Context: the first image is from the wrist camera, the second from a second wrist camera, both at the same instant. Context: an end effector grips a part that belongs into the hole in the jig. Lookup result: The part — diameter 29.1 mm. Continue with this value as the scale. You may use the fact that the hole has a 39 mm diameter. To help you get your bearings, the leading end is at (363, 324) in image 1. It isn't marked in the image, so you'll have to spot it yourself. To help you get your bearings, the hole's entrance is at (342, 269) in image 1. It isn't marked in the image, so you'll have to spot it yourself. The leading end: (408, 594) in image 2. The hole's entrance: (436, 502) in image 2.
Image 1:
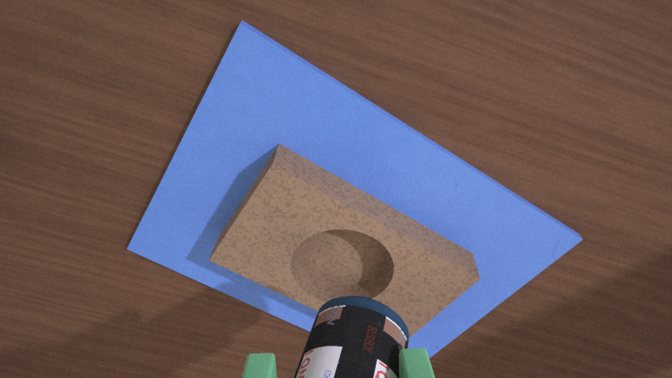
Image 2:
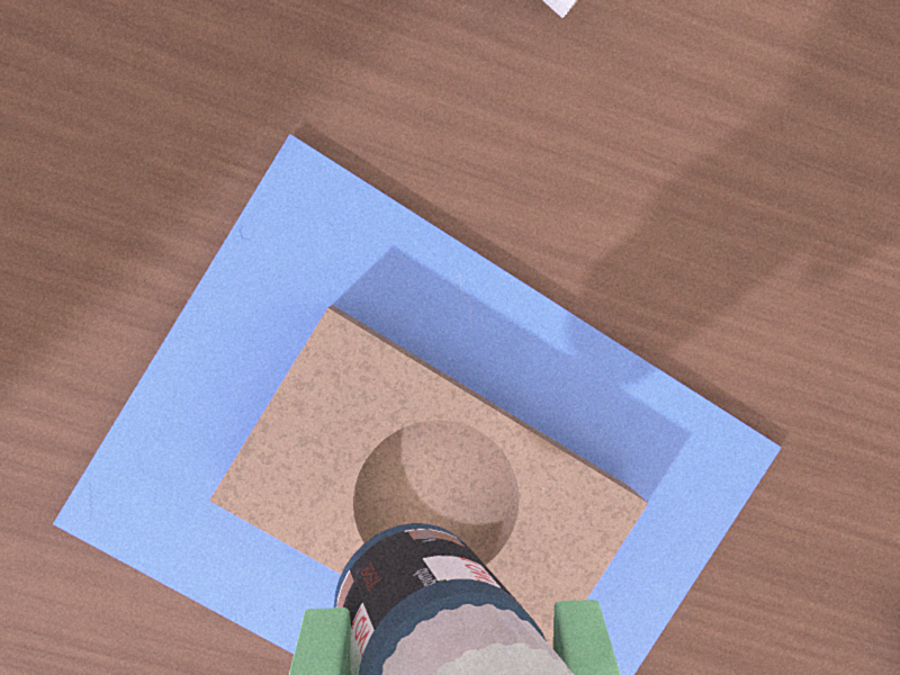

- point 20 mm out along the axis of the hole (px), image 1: (339, 310)
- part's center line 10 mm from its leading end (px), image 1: (356, 351)
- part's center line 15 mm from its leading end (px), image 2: (427, 629)
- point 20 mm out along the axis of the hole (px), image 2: (443, 532)
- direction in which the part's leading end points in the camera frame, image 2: [-0.28, -0.08, 0.96]
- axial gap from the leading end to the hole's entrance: 31.5 mm
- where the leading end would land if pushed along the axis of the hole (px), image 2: (404, 535)
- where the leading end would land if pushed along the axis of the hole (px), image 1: (363, 255)

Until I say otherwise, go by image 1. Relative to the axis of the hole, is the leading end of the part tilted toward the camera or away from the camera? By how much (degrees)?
1° toward

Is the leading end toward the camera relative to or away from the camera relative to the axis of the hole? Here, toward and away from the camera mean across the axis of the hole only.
toward

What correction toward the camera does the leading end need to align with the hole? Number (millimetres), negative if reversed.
-7.6
